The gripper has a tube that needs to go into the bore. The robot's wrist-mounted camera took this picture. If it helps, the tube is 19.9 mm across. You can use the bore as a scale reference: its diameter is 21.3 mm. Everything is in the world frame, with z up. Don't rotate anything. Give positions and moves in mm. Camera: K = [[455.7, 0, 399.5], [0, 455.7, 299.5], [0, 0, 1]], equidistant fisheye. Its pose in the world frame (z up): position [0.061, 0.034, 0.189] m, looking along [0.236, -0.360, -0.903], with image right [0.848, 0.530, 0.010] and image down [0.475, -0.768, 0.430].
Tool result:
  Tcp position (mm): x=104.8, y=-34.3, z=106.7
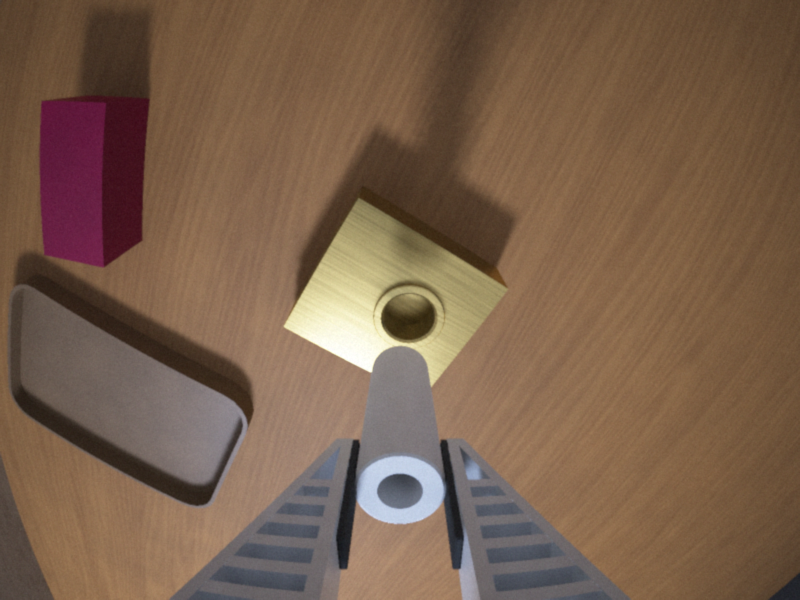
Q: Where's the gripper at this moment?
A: x=104.8, y=-34.3, z=106.7
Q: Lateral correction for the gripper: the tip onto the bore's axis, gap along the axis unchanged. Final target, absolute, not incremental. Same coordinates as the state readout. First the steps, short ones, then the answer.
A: Now at x=104.8, y=-34.3, z=106.7
Move by x=1.0, y=6.1, z=0.0
x: 104.8 + 1.0 = 105.8
y: -34.3 + 6.1 = -28.2
z: 106.7 + 0.0 = 106.7
Answer: x=105.8, y=-28.2, z=106.7
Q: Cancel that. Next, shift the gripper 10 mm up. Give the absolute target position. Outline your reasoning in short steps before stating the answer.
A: Now at x=104.8, y=-34.3, z=106.7
Move by x=0.0, y=0.0, z=10.0
x: 104.8 + 0.0 = 104.8
y: -34.3 + 0.0 = -34.3
z: 106.7 + 10.0 = 116.7
Answer: x=104.8, y=-34.3, z=116.7
